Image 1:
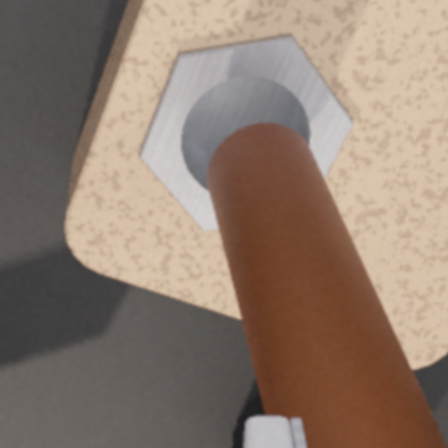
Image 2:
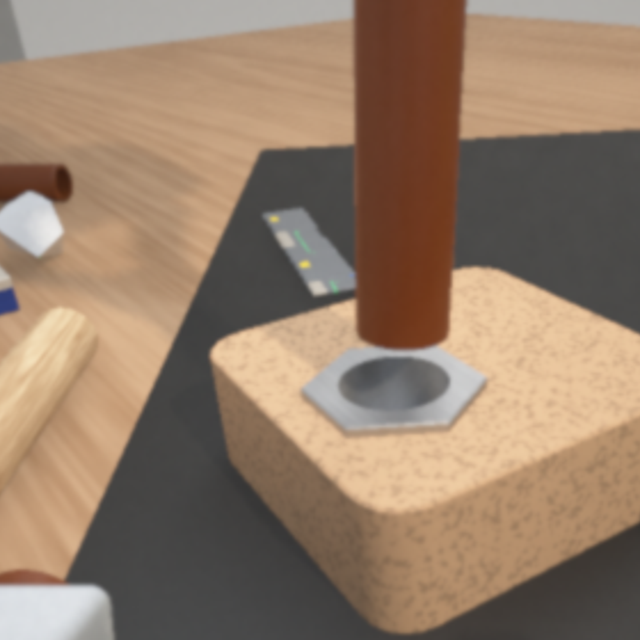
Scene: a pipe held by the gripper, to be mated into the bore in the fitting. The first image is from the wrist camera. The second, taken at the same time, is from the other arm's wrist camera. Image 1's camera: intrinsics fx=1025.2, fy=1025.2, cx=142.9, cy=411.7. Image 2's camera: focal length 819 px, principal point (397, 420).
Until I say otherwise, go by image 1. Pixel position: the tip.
(260, 174)
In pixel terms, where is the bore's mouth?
(245, 140)
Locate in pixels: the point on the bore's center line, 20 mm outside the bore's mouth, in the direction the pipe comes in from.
(255, 188)
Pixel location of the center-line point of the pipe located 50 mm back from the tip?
(320, 342)
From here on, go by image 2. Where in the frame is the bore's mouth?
(393, 381)
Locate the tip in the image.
(402, 331)
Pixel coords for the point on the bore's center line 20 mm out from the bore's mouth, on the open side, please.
(388, 290)
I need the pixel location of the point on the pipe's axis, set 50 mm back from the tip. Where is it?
(408, 55)
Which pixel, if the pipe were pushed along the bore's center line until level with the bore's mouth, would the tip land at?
(405, 380)
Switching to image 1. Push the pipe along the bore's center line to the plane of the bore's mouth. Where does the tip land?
(255, 149)
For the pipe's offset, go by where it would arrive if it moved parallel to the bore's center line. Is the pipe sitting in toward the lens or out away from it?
out
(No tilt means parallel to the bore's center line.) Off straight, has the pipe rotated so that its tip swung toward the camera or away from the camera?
Toward the camera
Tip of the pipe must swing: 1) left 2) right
2
